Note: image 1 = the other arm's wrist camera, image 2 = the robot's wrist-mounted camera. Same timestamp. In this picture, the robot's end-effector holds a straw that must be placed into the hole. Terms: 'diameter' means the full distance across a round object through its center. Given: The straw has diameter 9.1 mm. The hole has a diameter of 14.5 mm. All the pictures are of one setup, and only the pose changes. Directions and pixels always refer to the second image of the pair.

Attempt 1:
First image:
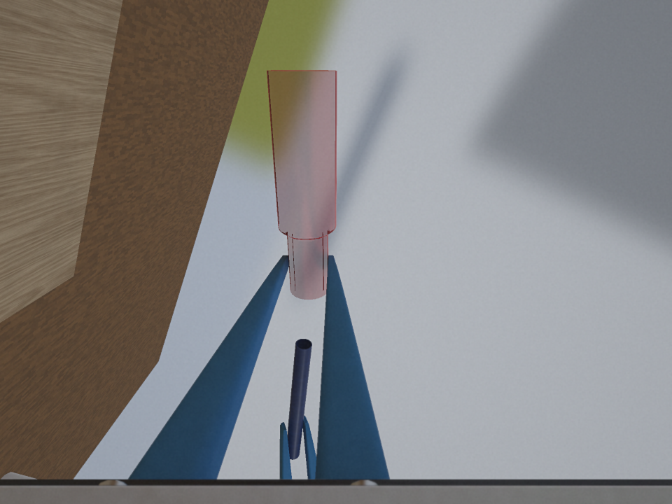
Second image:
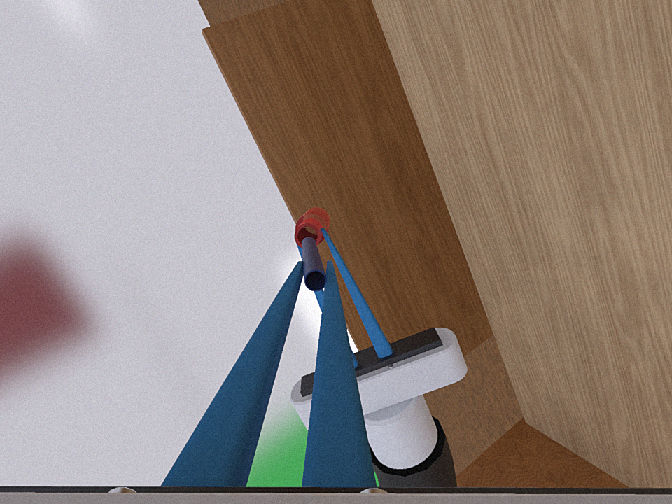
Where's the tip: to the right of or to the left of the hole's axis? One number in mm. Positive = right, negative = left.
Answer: 4.1
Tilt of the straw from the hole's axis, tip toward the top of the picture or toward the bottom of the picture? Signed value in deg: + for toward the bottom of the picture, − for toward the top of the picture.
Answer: 1
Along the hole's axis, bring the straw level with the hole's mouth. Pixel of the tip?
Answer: (313, 235)
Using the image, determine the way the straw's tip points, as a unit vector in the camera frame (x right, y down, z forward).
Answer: [-0.10, -0.19, 0.98]

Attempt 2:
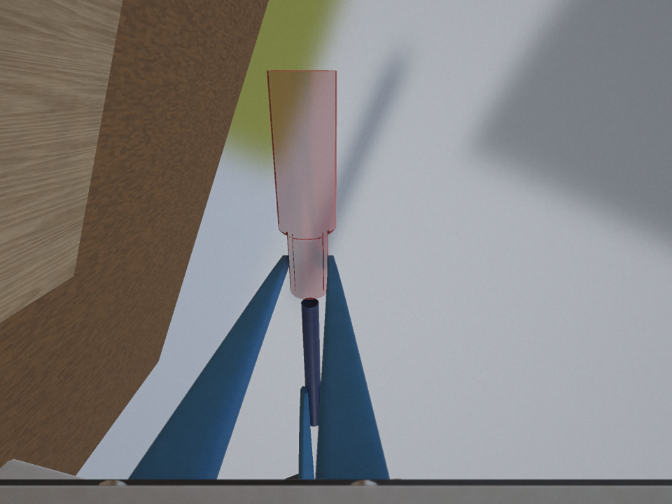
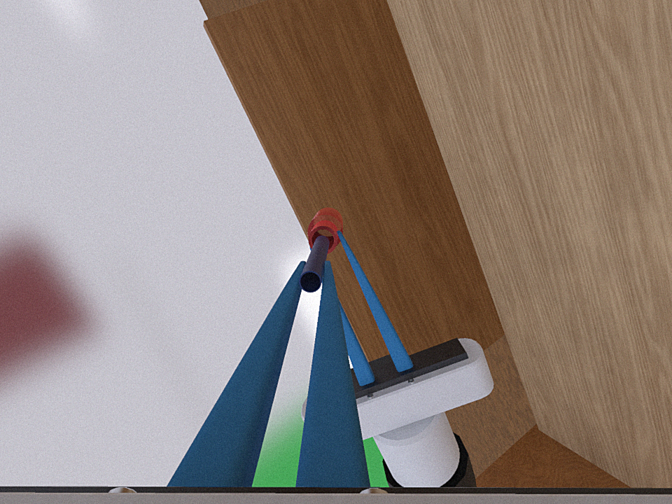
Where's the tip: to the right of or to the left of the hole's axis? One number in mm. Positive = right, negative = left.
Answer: 0.0
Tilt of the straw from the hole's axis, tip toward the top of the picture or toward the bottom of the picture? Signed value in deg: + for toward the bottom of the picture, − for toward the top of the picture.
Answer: 0
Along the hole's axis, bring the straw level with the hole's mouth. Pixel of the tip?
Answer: (322, 240)
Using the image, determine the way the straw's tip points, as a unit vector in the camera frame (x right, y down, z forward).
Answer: [0.02, -0.20, 0.98]

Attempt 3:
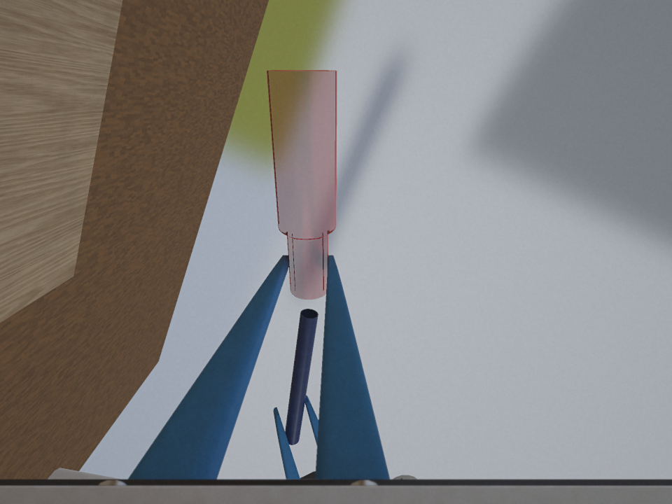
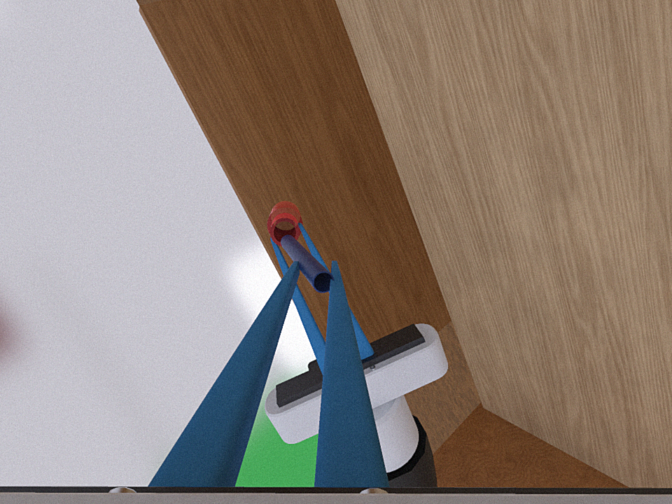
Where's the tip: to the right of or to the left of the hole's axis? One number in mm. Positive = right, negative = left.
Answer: 1.9
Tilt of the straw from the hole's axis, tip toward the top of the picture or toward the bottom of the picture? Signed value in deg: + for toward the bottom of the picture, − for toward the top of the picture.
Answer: 0
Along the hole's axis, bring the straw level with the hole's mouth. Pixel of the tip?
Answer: (288, 238)
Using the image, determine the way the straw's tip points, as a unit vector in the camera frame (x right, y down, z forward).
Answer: [-0.28, -0.21, 0.94]

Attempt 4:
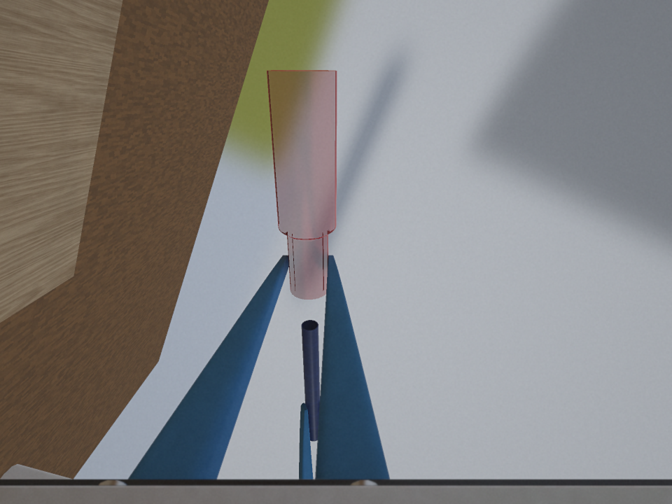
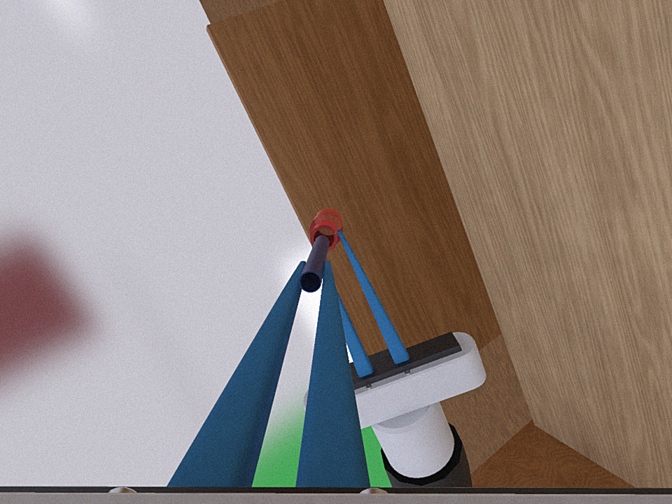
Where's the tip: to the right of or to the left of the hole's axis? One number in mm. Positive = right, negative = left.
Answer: 0.1
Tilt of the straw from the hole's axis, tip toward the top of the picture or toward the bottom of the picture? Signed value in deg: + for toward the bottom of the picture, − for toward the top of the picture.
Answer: 0
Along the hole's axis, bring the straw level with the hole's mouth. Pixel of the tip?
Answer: (324, 236)
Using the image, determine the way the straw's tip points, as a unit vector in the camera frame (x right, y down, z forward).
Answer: [0.02, -0.20, 0.98]

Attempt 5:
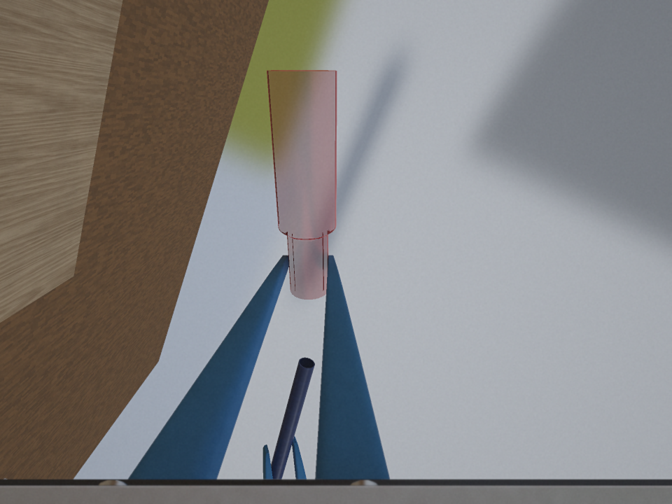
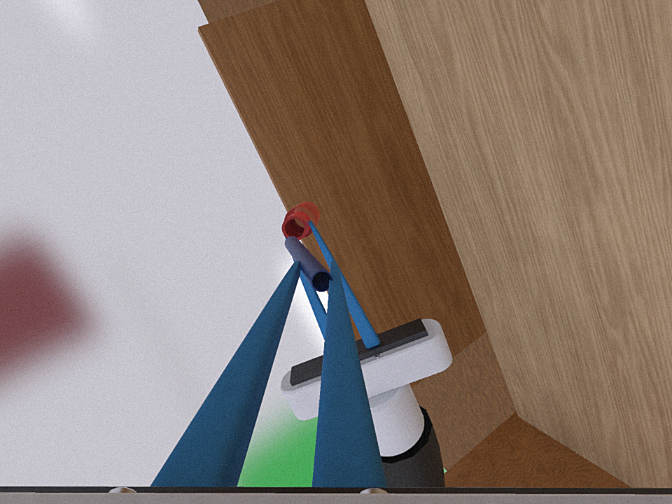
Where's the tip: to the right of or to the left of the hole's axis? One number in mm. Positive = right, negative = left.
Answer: 4.0
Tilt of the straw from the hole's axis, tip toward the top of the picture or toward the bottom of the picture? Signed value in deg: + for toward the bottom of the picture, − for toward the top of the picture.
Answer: 0
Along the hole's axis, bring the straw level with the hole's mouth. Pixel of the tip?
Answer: (299, 232)
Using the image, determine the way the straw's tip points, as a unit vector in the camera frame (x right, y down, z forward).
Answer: [-0.25, -0.20, 0.95]

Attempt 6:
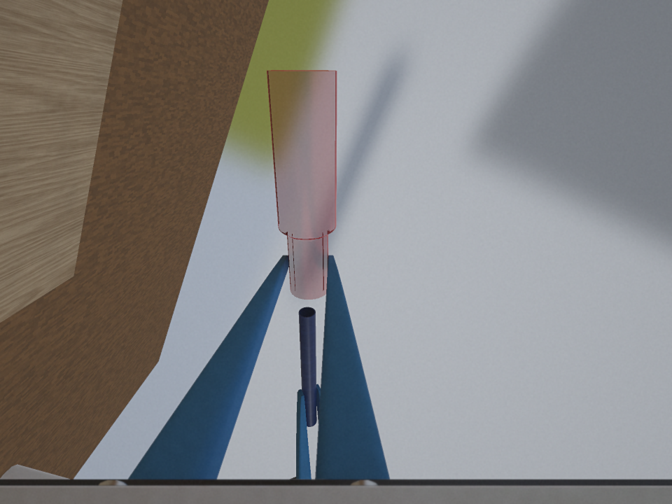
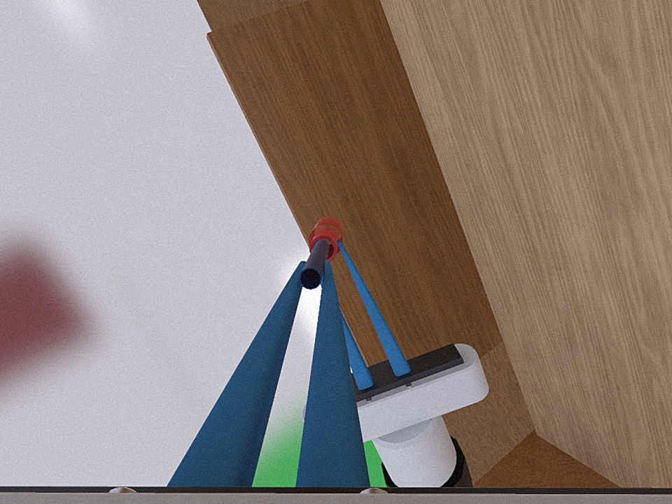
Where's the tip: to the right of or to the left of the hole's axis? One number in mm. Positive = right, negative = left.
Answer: 0.1
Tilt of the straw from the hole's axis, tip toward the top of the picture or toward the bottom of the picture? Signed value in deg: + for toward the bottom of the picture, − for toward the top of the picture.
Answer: 2
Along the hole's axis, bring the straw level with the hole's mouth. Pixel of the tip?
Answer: (323, 242)
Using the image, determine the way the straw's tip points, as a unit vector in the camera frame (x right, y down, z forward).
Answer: [0.02, -0.16, 0.99]
